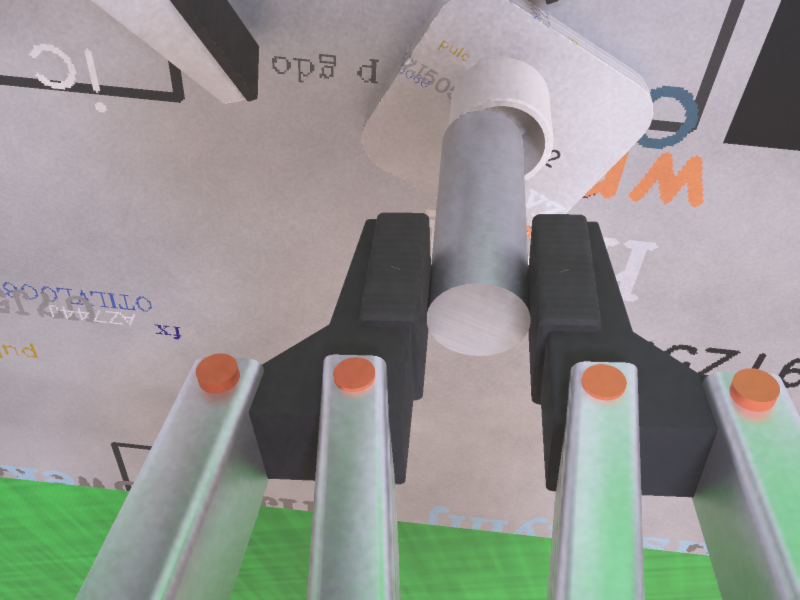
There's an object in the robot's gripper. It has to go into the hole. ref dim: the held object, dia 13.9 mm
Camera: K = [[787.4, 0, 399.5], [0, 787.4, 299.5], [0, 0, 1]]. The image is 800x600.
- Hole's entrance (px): (500, 145)

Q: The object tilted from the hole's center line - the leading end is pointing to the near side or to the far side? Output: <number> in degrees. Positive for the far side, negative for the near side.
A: 0
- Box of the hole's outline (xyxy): [455, 106, 545, 181]
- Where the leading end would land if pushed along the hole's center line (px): (482, 132)
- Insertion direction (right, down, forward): [0.09, -0.70, 0.71]

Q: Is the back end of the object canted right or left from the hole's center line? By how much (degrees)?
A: 0 degrees
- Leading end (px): (482, 145)
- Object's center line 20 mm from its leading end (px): (480, 217)
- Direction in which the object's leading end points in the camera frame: [0.09, -0.70, 0.71]
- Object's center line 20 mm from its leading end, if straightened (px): (480, 217)
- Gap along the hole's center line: 4 mm
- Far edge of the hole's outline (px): (499, 181)

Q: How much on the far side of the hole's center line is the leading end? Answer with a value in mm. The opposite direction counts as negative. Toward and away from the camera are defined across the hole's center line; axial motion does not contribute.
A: -3
